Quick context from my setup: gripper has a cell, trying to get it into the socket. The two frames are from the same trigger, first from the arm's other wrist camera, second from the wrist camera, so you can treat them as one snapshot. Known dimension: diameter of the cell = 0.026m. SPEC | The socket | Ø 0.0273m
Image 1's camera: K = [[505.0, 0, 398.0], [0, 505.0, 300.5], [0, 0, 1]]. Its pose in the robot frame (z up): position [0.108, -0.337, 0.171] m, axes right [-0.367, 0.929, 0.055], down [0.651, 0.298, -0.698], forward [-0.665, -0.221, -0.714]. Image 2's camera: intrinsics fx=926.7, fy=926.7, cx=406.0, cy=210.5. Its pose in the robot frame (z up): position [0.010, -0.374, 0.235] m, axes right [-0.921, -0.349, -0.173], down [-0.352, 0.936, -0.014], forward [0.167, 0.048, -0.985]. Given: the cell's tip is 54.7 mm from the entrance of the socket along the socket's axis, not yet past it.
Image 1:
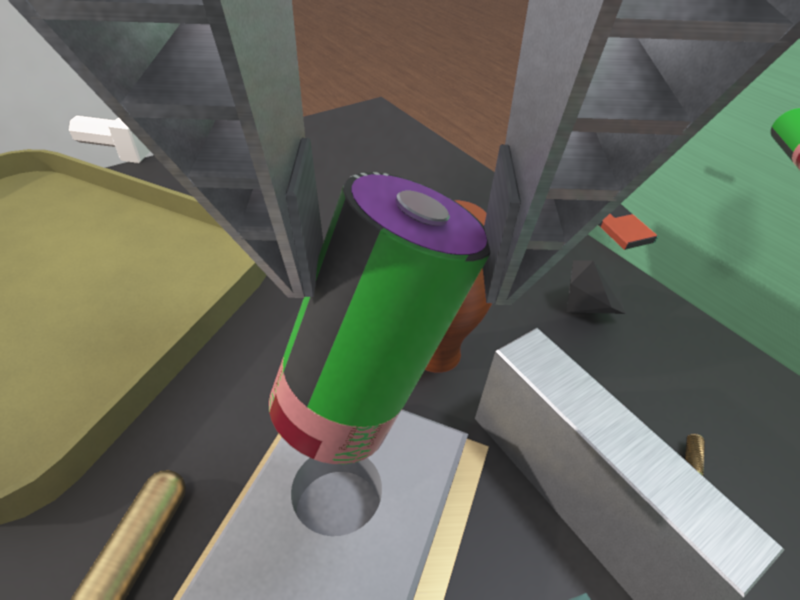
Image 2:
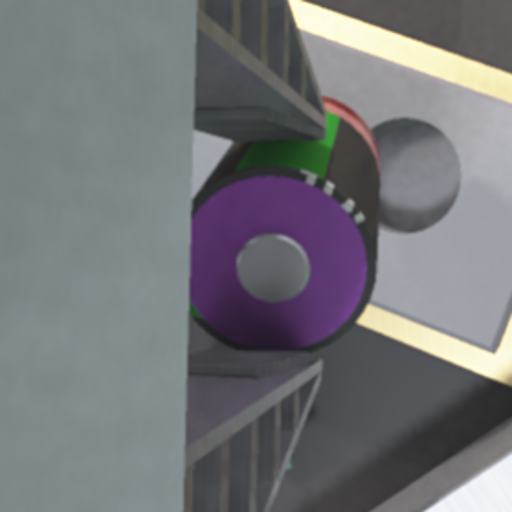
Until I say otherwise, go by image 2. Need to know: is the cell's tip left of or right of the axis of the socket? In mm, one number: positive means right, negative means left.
-7.4

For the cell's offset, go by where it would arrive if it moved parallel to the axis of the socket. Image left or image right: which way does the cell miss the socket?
Image left
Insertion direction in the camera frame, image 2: [0.17, 0.01, 0.98]
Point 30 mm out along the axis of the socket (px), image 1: x=333, y=439
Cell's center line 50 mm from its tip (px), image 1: x=421, y=211

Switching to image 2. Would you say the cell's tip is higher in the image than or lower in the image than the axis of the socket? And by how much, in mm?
Lower, 1.0 mm
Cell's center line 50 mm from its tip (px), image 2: x=273, y=266
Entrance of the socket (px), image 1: x=336, y=489
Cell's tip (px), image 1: x=329, y=412

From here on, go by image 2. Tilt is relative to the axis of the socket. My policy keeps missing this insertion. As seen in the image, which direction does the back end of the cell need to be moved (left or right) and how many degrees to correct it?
Left, 10 degrees
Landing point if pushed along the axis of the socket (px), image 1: x=337, y=514
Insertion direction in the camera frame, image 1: [-0.05, 0.70, 0.71]

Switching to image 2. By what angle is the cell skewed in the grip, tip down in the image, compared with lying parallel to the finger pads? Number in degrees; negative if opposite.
-20
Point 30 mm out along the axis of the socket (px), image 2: x=377, y=168
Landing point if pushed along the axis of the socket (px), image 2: x=372, y=180

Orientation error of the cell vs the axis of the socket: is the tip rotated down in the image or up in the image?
Up
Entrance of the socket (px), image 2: x=403, y=175
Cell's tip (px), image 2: x=307, y=165
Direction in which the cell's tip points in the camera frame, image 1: [-0.37, 0.76, 0.53]

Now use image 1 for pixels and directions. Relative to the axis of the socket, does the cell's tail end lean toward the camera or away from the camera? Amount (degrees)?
Away, 8°

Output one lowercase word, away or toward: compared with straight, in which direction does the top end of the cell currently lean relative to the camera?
away
